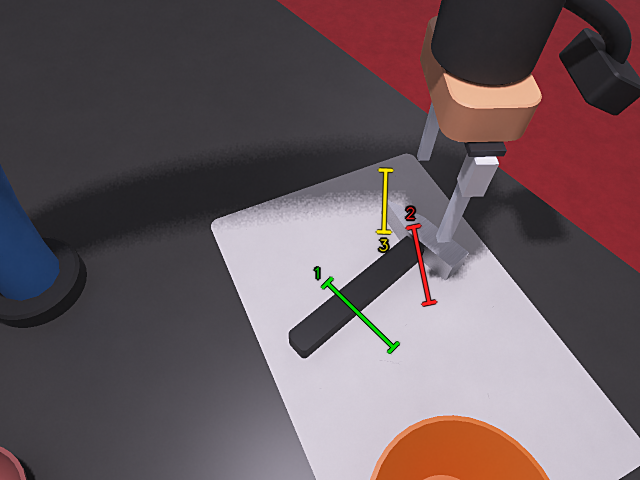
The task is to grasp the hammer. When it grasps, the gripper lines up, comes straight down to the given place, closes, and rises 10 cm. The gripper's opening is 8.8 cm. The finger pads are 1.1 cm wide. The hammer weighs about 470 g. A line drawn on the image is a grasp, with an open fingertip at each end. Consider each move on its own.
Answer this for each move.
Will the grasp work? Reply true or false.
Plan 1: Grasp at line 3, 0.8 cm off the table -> false
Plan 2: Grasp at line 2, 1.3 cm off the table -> false
